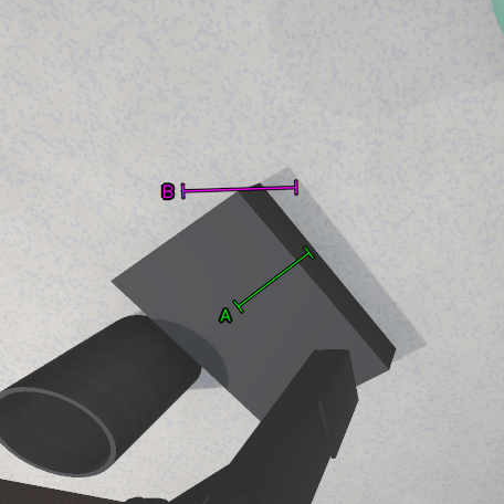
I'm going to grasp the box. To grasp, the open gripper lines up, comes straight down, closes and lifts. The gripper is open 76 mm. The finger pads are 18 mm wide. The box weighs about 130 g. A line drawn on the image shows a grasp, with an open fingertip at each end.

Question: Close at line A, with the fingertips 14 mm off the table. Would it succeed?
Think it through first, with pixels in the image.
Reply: Open fingertips: (238, 306) and (309, 252)
Way in: a finger hits the box at (238, 323).
Answer: No
